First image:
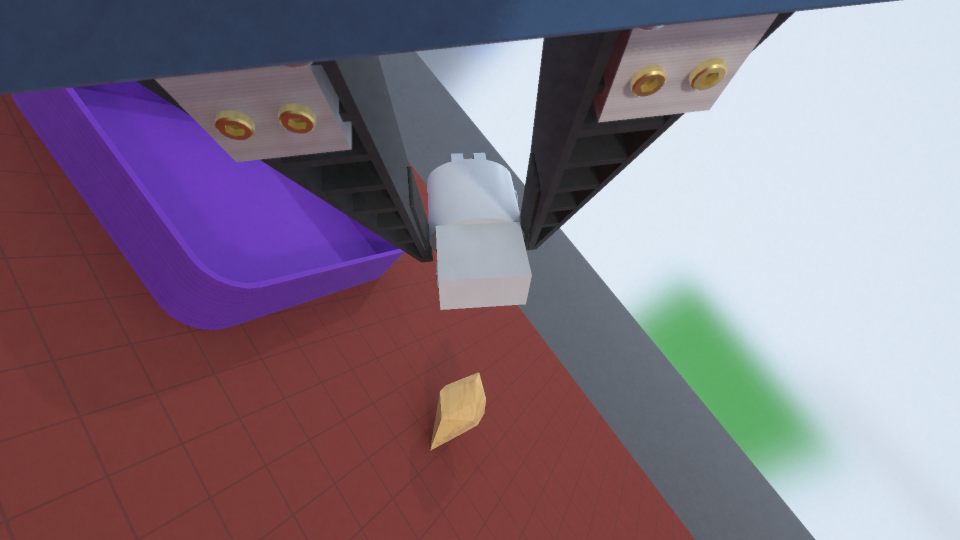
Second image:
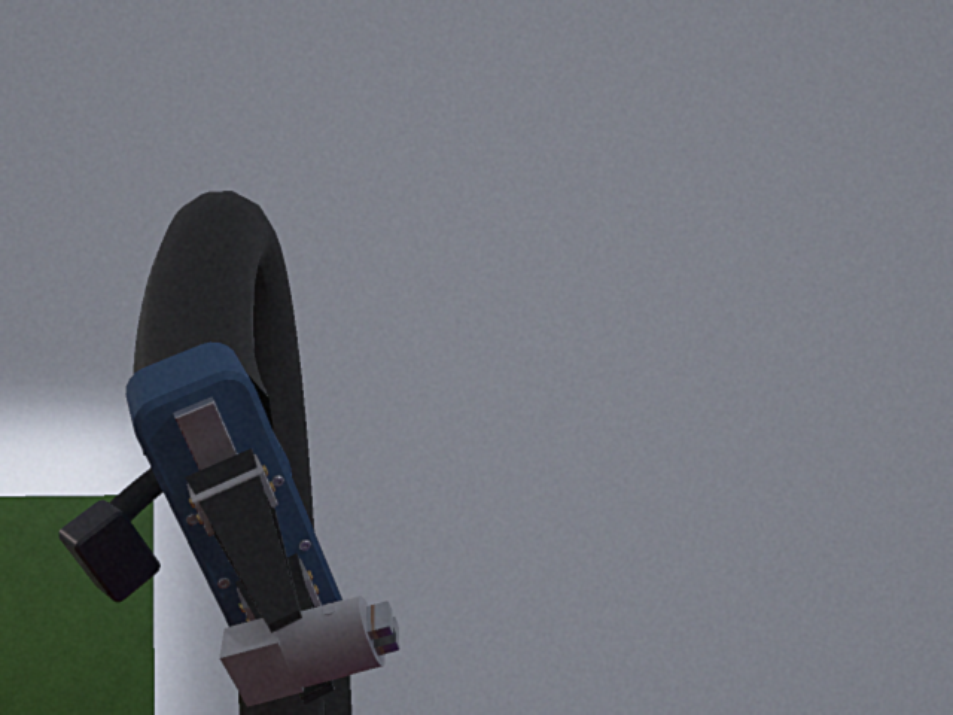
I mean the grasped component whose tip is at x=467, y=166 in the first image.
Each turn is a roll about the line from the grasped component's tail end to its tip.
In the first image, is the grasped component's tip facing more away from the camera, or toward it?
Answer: Away
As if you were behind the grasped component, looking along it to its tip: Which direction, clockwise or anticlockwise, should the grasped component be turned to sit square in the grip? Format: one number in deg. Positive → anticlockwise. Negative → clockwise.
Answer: 5
